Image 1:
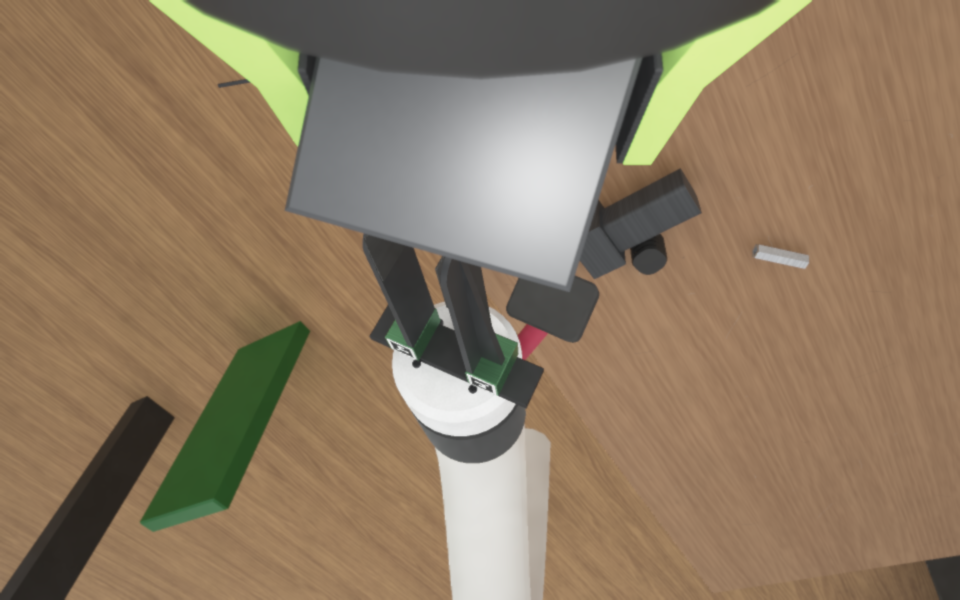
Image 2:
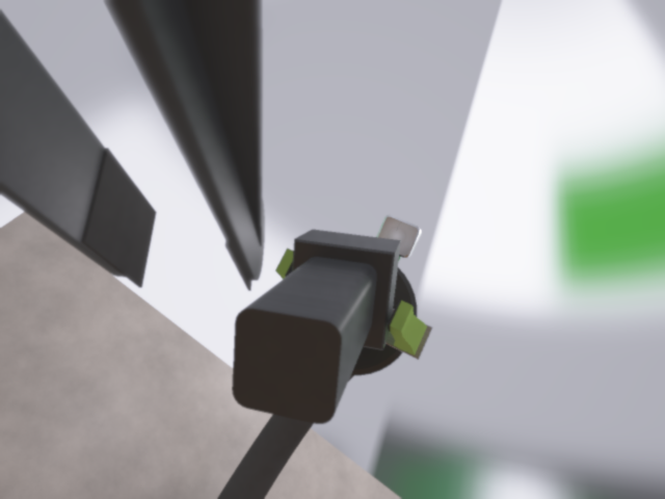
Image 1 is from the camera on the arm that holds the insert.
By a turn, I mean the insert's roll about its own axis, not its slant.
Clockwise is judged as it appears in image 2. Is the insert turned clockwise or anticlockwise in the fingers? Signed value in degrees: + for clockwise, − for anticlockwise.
-15.4
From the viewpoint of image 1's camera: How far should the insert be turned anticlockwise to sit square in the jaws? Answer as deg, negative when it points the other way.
15.4
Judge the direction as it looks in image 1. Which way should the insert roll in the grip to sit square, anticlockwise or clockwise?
Anticlockwise
